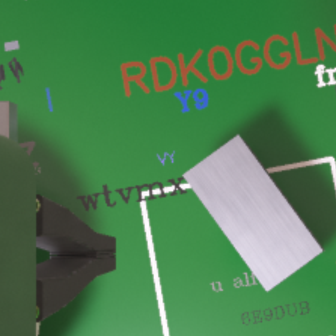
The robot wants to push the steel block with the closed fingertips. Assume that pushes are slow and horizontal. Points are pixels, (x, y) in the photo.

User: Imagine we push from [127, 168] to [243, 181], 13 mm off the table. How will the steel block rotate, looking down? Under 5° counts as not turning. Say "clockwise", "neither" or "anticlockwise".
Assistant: clockwise
